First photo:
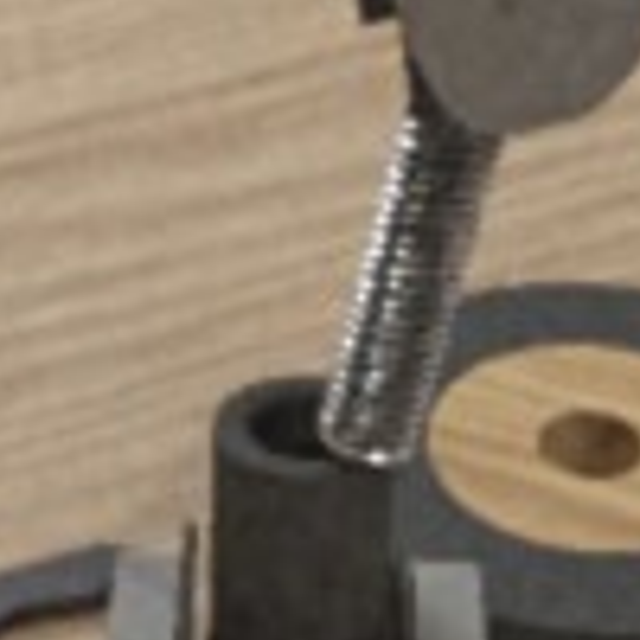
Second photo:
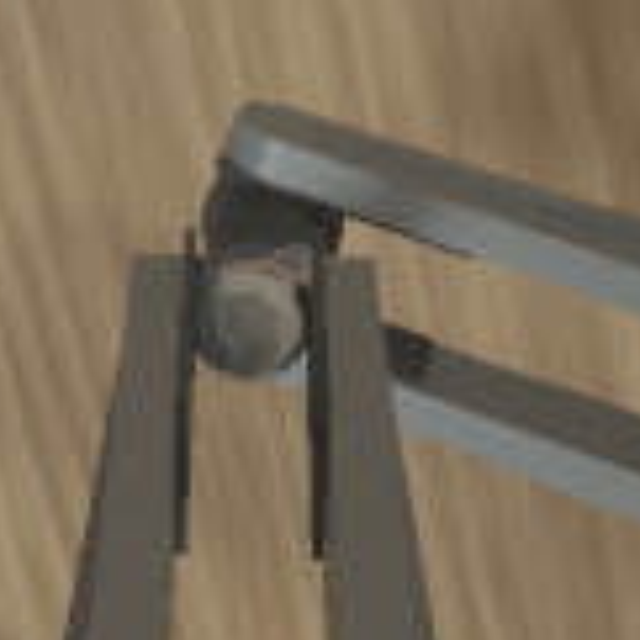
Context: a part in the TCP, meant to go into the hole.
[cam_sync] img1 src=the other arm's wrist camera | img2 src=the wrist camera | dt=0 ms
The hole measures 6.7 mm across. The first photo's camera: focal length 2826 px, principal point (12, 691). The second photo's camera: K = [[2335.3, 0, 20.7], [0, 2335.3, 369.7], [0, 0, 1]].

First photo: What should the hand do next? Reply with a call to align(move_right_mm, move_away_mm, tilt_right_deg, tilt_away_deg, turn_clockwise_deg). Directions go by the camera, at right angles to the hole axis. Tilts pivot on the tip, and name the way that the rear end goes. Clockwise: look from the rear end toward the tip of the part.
align(-3.6, 2.6, -11, -8, 0)
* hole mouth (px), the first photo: (305, 424)
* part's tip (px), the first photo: (365, 441)
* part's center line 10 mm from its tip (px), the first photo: (408, 286)
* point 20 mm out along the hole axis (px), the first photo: (321, 121)
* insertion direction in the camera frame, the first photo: [0.02, 0.78, 0.63]
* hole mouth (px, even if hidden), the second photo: (256, 299)
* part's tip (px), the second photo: (296, 277)
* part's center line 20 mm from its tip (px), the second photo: (268, 304)
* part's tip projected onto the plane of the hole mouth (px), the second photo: (297, 274)
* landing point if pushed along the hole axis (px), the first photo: (364, 452)
